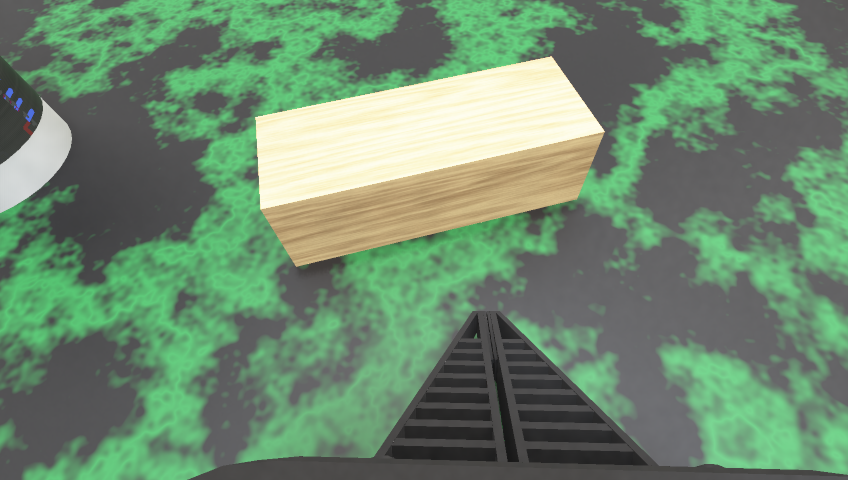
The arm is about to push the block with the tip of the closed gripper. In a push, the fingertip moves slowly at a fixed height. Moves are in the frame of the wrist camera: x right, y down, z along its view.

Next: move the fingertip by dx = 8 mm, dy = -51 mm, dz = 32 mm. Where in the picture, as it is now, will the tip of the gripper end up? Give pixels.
[495, 153]

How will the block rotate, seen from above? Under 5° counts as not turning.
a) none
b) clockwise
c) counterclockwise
c

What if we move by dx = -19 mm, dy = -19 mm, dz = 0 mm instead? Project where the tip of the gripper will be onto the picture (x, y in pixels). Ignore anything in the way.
[415, 248]

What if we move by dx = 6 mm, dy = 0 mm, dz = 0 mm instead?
[507, 320]

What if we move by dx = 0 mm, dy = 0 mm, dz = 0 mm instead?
[485, 321]

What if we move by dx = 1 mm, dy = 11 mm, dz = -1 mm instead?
[488, 361]
